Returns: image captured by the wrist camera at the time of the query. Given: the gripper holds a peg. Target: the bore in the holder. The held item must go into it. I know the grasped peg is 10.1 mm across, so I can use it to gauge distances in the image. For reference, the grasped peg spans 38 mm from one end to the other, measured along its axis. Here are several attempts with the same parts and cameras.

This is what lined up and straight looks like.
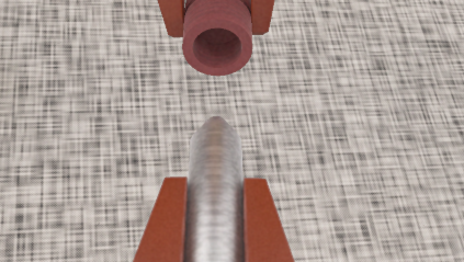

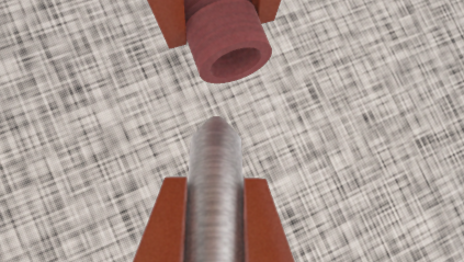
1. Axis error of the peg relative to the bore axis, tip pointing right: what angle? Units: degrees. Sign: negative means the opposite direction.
13
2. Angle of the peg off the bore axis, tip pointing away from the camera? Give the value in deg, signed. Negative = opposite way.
27
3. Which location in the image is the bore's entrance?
(236, 62)
